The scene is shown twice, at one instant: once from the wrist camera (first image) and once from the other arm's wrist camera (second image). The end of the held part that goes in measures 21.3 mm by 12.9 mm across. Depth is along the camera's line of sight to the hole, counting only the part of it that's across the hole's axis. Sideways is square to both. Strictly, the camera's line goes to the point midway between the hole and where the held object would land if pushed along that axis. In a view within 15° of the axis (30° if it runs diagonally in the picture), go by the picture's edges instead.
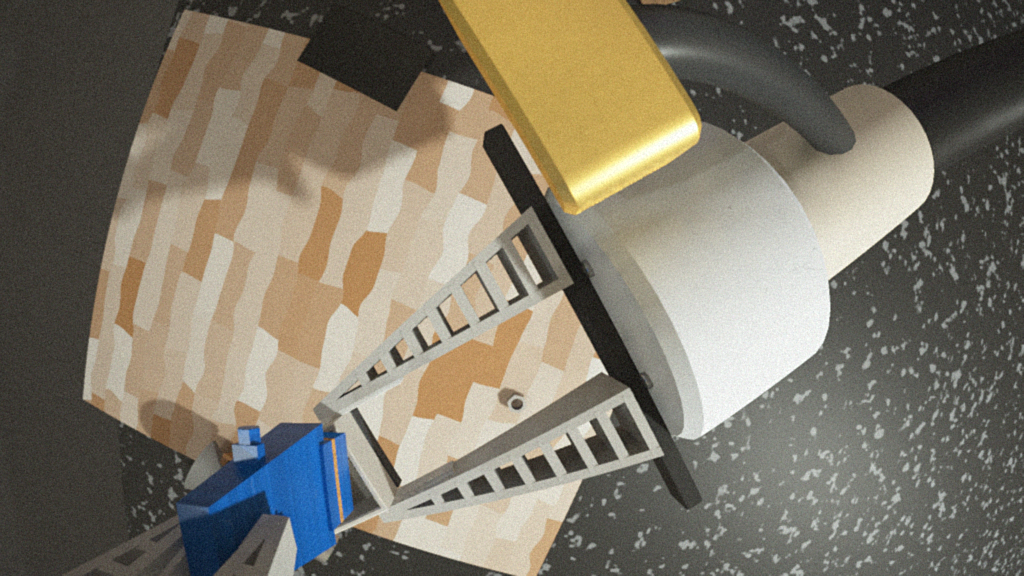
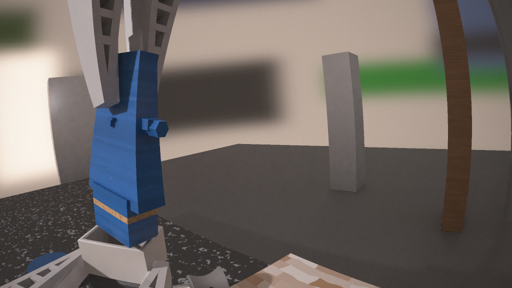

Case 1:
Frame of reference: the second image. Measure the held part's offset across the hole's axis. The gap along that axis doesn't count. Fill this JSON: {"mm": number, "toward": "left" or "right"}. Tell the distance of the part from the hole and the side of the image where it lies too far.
{"mm": 2.2, "toward": "right"}
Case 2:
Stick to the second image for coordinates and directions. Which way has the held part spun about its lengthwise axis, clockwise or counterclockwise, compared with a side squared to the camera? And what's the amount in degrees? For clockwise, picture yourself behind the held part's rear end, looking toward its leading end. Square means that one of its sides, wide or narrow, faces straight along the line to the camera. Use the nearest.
Counterclockwise, 35°
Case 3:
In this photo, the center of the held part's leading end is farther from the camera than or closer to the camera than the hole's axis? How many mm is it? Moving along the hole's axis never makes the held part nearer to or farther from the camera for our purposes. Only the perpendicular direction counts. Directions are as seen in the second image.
Closer, 3.8 mm
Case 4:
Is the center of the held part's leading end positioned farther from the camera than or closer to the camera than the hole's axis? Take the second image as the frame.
Closer
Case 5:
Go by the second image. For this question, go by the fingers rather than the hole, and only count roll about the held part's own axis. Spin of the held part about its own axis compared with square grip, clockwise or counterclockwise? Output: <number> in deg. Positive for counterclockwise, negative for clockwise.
+4
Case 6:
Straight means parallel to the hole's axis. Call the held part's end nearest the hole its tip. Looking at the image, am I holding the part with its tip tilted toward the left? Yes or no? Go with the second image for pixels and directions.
Yes
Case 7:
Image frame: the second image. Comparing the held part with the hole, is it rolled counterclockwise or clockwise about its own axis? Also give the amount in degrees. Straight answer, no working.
Clockwise, 26°
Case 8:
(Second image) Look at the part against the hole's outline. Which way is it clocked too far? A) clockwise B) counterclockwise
A
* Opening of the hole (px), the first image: (332, 482)
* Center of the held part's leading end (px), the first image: (327, 470)
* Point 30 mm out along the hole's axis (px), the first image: (293, 531)
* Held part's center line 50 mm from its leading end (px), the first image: (231, 537)
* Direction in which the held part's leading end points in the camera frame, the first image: [0.03, 0.07, 1.00]
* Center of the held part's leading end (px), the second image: (125, 231)
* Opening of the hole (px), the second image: (120, 233)
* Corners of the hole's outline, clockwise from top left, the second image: (83, 238), (104, 221), (156, 227), (140, 247)
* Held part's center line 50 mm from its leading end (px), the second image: (127, 86)
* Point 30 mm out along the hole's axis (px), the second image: (108, 153)
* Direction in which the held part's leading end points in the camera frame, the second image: [-0.11, 0.98, 0.14]
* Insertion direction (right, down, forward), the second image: [0.00, 0.99, 0.15]
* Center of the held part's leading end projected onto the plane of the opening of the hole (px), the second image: (126, 236)
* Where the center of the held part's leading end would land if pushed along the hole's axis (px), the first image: (330, 467)
